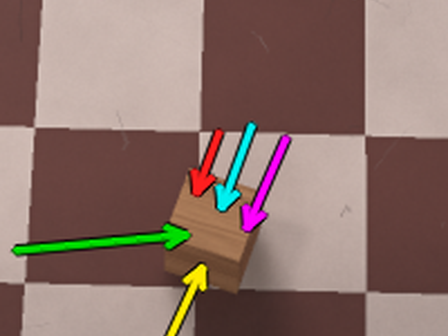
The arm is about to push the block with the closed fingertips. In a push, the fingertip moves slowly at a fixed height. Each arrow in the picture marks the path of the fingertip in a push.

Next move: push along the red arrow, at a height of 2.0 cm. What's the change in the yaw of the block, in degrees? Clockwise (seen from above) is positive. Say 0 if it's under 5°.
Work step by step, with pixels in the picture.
The push goes from (219, 132) to (196, 192).
In the picture, it goes mostly down.
The center of mass is at (213, 232). Projected to the push's height, it's at (214, 224).
The push's line passes left of the center of mass.
Pushing down, left of the center of mass, turns it counterclockwise.
Answer: -30
